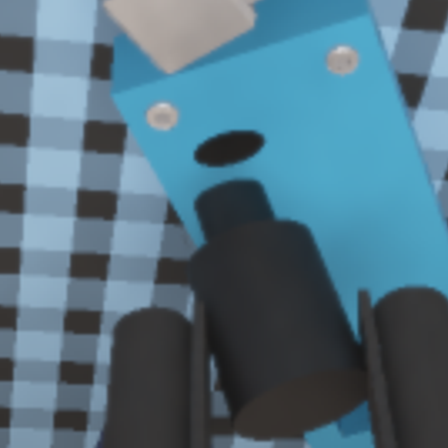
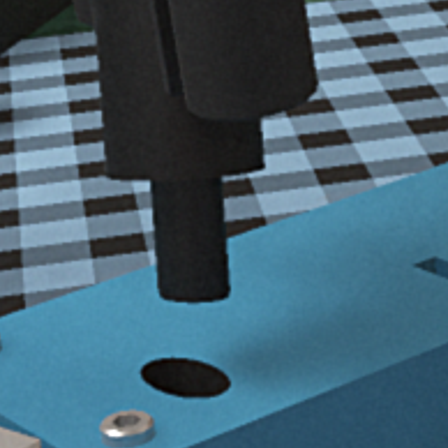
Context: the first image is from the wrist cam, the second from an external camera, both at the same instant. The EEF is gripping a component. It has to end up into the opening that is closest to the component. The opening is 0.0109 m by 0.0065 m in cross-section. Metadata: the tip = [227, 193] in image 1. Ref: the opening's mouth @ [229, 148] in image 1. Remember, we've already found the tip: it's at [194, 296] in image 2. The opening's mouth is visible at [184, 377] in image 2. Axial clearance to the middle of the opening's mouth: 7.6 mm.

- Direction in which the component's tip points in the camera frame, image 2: [0.07, 1.00, -0.03]
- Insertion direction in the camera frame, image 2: [0.11, 0.97, 0.22]
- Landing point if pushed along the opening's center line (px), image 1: [225, 156]

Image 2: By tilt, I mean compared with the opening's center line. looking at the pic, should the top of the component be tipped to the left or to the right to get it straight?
left

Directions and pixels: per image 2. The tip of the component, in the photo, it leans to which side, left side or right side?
left
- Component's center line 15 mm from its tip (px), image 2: [181, 126]

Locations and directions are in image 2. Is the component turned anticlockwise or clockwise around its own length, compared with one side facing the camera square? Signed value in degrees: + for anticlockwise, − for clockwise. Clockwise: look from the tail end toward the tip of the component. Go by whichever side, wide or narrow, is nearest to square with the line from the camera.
17.2
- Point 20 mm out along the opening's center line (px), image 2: [160, 165]
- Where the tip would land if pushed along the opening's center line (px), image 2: [203, 376]

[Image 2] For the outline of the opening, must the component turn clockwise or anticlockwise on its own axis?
Anticlockwise
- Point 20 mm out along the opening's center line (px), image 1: [236, 252]

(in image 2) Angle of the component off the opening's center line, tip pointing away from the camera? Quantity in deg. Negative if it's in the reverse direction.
-14.0

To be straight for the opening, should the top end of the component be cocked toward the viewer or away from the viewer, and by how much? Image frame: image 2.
Toward the viewer, 14.0°
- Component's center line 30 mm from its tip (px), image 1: [294, 377]

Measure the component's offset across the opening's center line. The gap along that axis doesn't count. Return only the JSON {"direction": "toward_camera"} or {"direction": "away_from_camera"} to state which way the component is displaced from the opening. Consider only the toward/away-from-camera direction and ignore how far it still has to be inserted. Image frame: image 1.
{"direction": "away_from_camera"}

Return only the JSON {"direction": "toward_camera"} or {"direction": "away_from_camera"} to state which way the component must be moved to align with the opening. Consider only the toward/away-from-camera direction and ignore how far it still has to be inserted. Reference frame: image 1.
{"direction": "toward_camera"}
